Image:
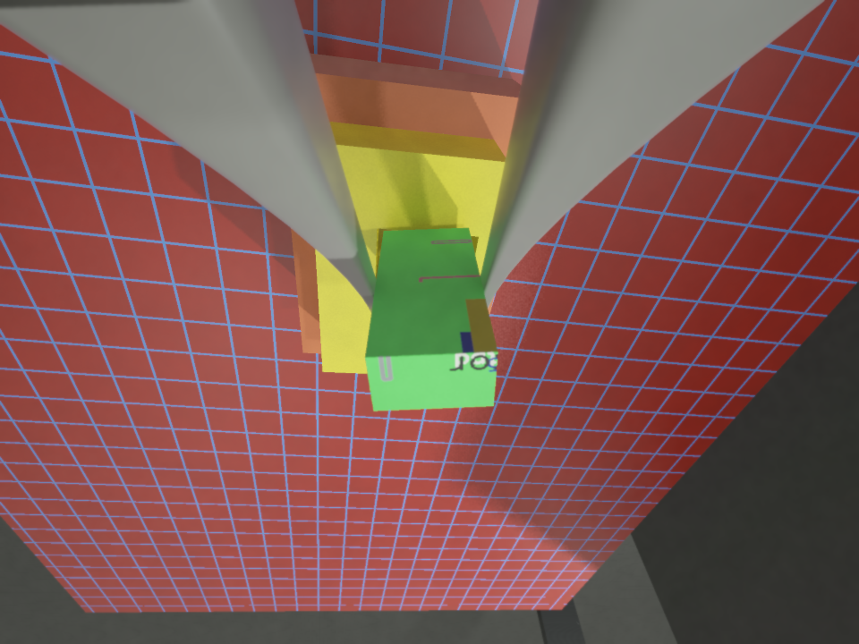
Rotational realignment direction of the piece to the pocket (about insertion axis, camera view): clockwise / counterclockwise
clockwise
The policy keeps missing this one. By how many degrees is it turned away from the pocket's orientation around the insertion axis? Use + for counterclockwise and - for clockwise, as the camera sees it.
8°
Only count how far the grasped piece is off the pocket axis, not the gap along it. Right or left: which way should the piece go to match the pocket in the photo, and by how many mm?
Left, 1.2 mm
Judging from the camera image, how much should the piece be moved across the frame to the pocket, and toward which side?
1.2 mm toward the left
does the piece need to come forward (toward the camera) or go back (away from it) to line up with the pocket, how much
back, 6.8 mm
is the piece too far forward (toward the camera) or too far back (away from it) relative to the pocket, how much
too far forward, 6.8 mm
